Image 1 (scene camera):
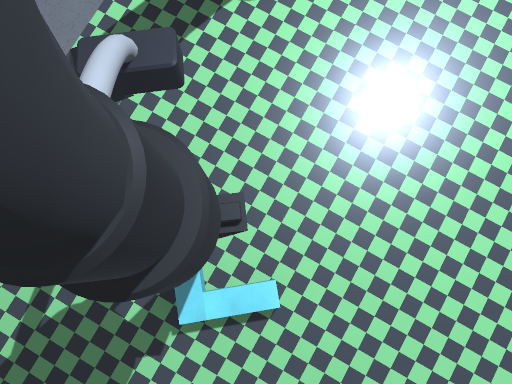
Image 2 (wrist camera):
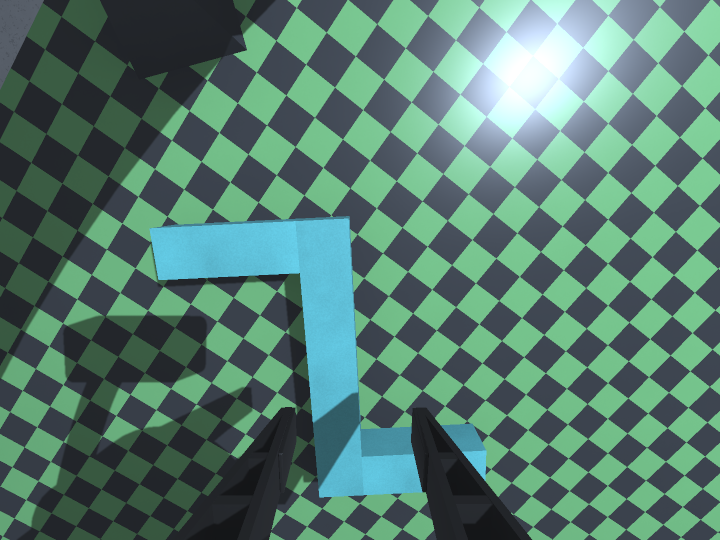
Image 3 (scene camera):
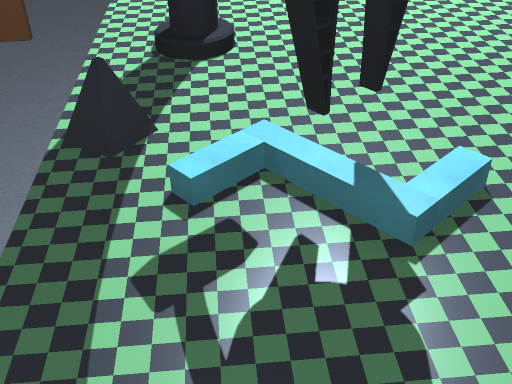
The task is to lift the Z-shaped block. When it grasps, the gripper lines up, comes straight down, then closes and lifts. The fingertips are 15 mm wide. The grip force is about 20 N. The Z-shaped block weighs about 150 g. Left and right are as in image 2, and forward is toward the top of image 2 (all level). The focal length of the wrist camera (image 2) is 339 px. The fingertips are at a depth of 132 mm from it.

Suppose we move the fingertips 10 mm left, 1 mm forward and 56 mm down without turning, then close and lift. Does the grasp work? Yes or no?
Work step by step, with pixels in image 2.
Open fingertips: (295, 356) and (377, 356)
Their height above the table: 10 mm
Way in: clear.
The fingers overlap it by 12 mm from their tips.
Width at the pads: 25 mm
Once gripped, the pads press on it head-on.
Weight: about 150 g
Center of mass: (334, 360), 1 mm horizontally from the middle of where it's gripped
The pads can hold that.
Answer: Yes

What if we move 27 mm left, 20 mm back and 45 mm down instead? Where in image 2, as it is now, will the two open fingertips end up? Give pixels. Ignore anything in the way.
(261, 402) and (346, 402)

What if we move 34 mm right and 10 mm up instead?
(385, 440) and (508, 440)

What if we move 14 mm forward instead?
(294, 392) and (412, 392)
